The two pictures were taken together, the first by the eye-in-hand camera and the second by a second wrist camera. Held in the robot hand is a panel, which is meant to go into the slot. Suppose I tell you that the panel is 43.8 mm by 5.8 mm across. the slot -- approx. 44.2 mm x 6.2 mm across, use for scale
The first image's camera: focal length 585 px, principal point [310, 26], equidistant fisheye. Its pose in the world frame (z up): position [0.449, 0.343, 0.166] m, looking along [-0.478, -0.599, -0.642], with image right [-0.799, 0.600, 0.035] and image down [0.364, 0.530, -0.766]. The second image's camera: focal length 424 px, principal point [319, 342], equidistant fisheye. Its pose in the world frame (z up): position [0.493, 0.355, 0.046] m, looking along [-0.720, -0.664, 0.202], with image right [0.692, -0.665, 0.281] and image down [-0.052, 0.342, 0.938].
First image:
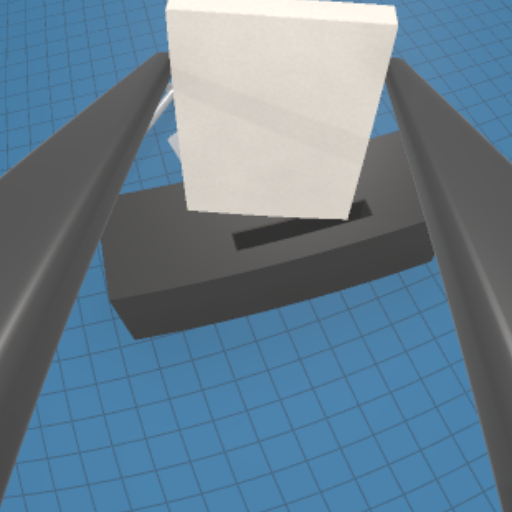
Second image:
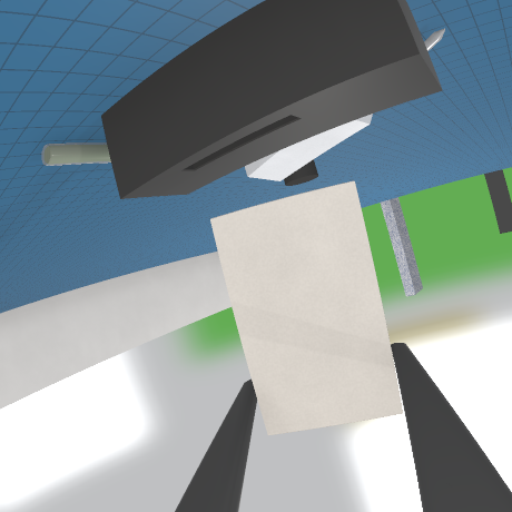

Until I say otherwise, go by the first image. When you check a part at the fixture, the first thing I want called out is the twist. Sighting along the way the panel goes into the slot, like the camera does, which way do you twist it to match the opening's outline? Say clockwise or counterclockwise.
counterclockwise
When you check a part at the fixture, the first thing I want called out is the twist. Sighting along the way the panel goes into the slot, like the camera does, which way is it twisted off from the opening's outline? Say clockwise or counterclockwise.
clockwise
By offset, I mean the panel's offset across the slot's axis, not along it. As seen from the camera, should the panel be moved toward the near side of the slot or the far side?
far
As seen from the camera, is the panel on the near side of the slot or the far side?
near
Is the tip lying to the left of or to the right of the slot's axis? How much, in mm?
left, 10.4 mm
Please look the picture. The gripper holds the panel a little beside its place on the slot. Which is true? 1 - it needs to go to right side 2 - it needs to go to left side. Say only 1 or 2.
1
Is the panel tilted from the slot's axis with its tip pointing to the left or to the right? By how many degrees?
left, 3 degrees
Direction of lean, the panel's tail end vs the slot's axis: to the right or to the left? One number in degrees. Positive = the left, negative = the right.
-3
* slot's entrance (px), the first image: [303, 224]
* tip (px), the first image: [267, 207]
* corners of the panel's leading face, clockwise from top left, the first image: [190, 193], [346, 202], [347, 219], [187, 210]
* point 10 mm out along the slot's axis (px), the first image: [303, 208]
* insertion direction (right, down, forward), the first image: [-0.04, 0.77, 0.64]
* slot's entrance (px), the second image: [237, 144]
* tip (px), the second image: [281, 199]
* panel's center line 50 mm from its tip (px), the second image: [320, 361]
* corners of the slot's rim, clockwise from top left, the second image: [182, 170], [290, 115], [299, 118], [194, 170]
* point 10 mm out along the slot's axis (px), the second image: [245, 172]
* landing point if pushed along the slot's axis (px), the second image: [260, 127]
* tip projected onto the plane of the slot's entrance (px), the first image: [269, 247]
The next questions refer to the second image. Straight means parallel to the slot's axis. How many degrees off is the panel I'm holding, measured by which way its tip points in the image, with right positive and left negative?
3°
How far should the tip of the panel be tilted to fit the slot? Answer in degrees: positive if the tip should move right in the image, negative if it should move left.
-3°
